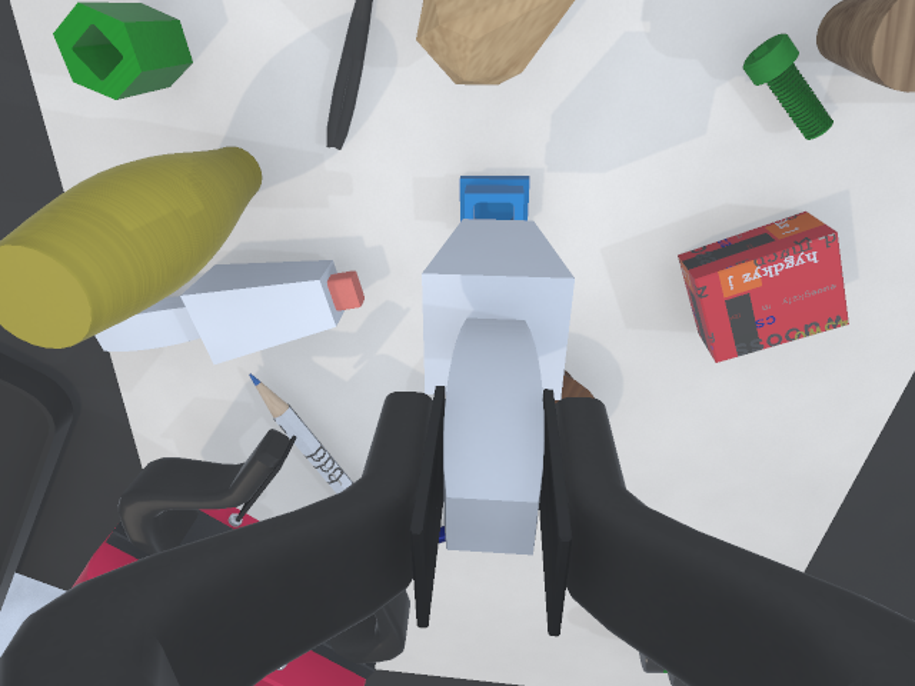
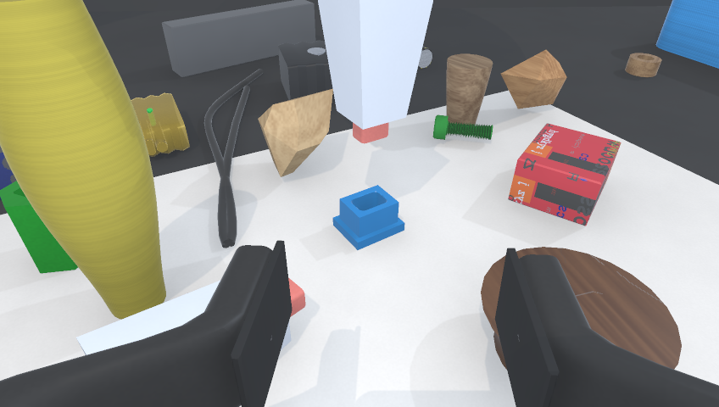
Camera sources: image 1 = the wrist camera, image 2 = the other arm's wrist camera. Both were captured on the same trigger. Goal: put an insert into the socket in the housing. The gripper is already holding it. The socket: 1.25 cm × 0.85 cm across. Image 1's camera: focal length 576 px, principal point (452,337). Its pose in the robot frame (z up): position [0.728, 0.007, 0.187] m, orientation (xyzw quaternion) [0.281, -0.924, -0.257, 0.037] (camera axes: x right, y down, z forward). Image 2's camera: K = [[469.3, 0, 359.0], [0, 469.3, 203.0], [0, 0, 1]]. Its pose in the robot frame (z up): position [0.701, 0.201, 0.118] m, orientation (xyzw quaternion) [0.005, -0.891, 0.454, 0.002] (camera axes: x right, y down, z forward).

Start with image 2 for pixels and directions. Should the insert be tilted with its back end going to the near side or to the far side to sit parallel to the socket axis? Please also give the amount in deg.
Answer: near side, 0.2 degrees
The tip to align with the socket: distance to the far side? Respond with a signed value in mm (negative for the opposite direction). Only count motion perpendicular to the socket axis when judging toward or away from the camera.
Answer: -2.3
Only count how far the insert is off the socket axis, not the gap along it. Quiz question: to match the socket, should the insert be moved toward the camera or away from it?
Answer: Toward it
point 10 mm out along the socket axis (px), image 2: (369,178)
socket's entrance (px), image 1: (493,216)
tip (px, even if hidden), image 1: (497,240)
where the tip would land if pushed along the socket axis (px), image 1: (497,210)
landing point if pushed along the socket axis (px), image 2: (368,197)
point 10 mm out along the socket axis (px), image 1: (493,227)
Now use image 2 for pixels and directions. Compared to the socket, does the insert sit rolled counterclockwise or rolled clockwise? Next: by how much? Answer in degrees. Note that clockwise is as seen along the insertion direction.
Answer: clockwise, 1.0 degrees
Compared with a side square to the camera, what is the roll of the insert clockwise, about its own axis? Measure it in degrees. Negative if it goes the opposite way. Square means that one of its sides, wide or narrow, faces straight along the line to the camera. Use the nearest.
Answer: -34.0
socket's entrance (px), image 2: (369,200)
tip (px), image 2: (370,136)
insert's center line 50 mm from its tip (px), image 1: (495,330)
